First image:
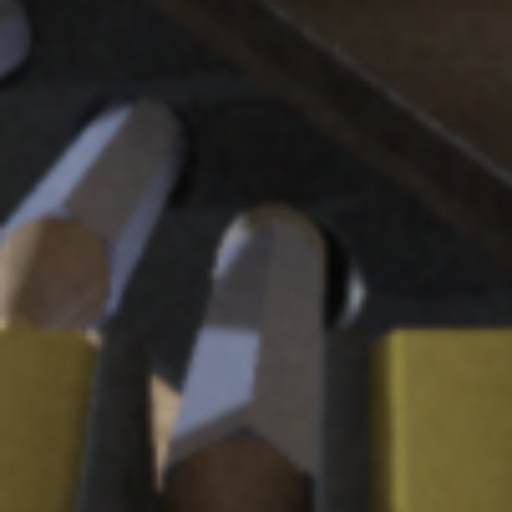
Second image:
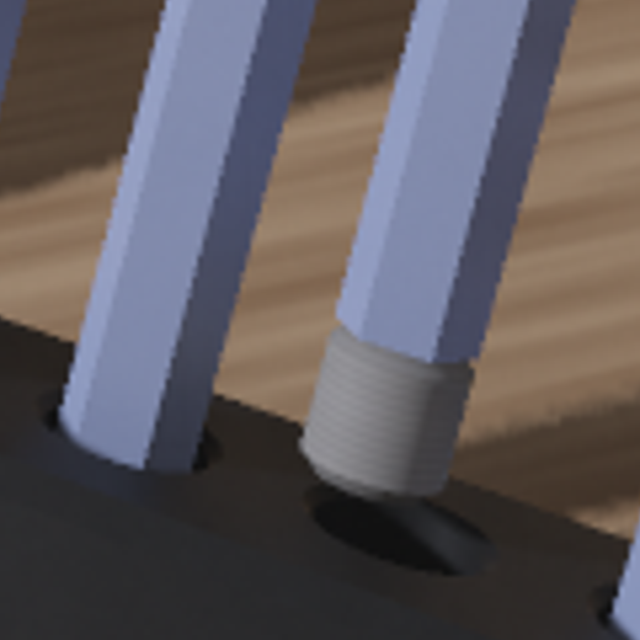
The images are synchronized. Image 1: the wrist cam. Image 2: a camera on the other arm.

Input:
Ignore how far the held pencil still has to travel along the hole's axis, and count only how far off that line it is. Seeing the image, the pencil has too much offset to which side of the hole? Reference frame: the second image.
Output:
The left
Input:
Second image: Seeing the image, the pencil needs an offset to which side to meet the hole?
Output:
The right
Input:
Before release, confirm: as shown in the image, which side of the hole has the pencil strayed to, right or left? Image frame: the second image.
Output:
Left
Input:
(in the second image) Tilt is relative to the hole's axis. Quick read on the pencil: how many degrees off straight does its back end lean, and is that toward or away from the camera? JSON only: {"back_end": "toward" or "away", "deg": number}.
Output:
{"back_end": "away", "deg": 3}
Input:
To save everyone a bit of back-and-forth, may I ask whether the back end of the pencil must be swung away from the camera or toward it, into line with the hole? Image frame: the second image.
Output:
Toward
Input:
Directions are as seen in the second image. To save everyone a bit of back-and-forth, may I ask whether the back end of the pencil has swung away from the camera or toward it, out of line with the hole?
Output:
Away
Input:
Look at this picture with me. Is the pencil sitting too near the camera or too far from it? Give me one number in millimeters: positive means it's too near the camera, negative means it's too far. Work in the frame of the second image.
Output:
-1 mm
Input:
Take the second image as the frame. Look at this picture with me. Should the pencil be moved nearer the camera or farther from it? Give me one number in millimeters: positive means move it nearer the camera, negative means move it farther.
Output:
+1 mm
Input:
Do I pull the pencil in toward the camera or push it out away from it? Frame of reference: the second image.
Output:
Pull it in toward the camera, 1 mm.
